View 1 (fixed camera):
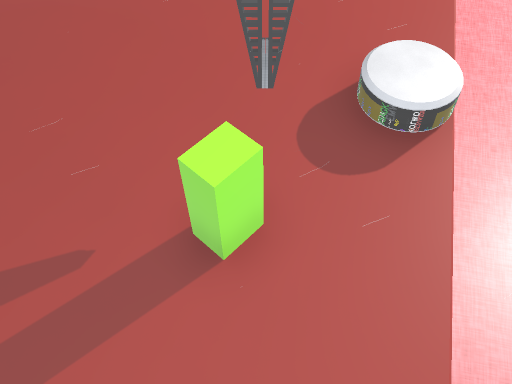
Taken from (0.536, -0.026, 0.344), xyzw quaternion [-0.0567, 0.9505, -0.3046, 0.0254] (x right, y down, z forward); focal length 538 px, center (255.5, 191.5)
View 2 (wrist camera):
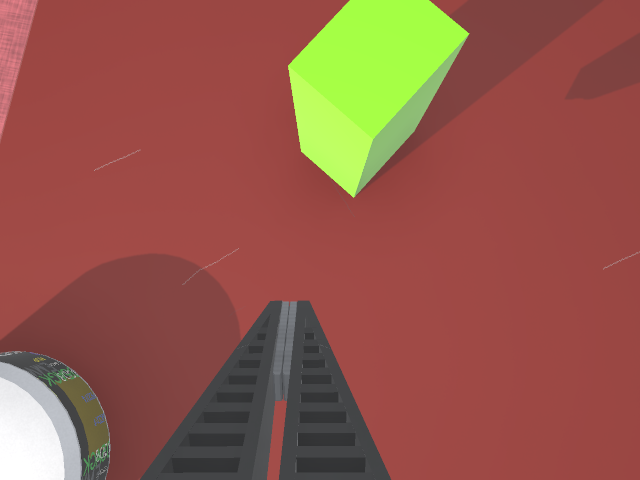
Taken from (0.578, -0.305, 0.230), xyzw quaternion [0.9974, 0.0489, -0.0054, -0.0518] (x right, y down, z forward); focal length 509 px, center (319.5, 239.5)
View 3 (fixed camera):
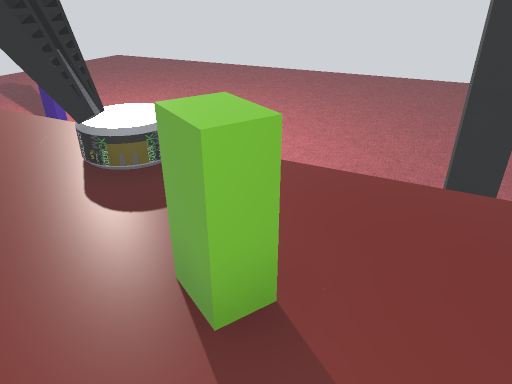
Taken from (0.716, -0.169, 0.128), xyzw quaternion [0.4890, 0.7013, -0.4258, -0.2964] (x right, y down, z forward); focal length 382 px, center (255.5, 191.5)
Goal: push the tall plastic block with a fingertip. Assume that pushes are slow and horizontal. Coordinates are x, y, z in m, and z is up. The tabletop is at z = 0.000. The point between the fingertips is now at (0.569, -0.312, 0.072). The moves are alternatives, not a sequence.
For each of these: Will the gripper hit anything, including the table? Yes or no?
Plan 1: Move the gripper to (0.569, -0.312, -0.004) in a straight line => Yes
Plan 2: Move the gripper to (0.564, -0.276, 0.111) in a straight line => No
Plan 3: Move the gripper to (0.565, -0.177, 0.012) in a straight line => Yes
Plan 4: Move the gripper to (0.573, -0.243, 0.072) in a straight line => Yes
